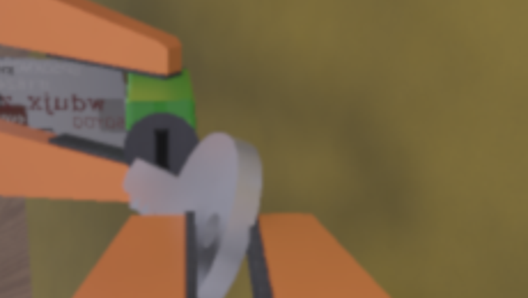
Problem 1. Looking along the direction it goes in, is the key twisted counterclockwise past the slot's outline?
No.
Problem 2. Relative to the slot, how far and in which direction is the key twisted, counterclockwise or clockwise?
It's twisted 22° clockwise.
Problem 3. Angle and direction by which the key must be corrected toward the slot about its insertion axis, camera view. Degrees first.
22° counterclockwise
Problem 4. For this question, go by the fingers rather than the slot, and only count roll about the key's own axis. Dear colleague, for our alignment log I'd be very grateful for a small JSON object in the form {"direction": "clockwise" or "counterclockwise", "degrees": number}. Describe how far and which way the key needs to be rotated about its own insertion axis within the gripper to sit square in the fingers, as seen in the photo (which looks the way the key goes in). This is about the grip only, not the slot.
{"direction": "counterclockwise", "degrees": 21}
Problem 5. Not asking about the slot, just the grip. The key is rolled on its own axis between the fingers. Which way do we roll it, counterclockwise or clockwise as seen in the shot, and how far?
Counterclockwise, 21°
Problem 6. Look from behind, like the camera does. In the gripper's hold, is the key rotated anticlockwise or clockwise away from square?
It's rotated clockwise by 21 degrees.
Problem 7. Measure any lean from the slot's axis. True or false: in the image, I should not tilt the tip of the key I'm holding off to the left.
True
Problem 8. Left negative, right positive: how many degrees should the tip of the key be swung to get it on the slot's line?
15°
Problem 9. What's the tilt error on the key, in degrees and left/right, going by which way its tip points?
15° left
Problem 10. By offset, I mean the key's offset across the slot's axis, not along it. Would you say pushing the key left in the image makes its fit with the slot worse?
Yes
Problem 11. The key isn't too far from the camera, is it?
No, it isn't.
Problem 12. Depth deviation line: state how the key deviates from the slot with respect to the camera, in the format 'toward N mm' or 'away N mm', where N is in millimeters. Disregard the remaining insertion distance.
toward 1.0 mm
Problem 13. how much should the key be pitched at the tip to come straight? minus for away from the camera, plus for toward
+10°
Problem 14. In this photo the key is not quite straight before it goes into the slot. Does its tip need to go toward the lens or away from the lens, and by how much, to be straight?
Toward the lens, 10°
